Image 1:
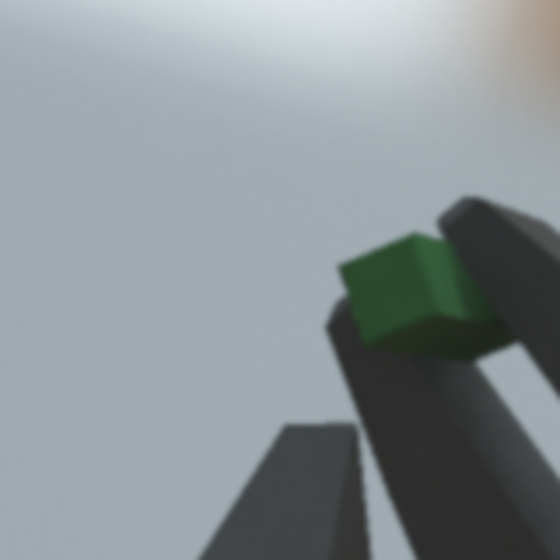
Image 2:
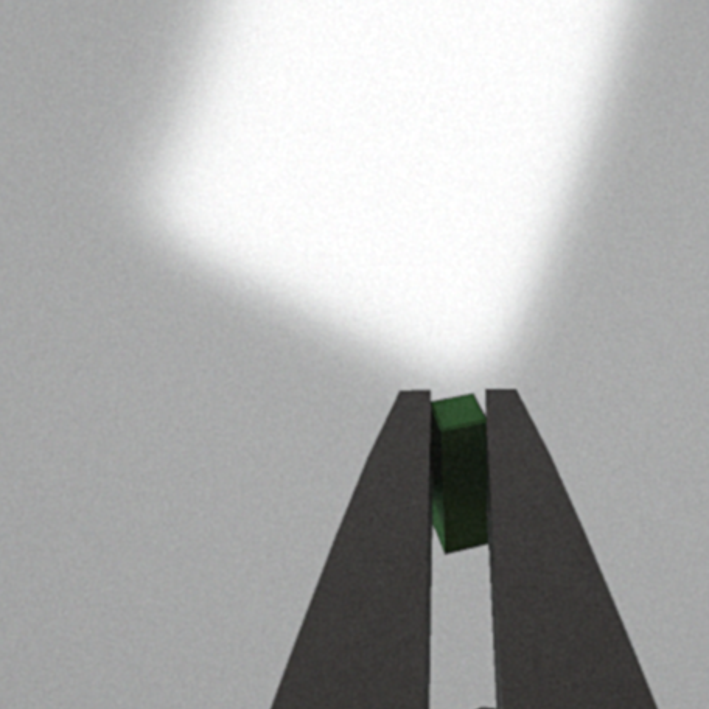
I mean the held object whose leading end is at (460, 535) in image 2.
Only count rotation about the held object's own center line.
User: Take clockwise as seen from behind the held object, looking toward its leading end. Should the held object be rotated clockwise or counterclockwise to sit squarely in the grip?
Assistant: clockwise

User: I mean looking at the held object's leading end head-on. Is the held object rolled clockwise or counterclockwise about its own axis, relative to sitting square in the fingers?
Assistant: clockwise

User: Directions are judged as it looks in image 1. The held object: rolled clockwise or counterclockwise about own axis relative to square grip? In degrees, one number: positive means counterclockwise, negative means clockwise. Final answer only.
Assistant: -17

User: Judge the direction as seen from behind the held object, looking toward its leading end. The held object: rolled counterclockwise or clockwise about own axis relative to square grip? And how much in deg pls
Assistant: 17° counterclockwise
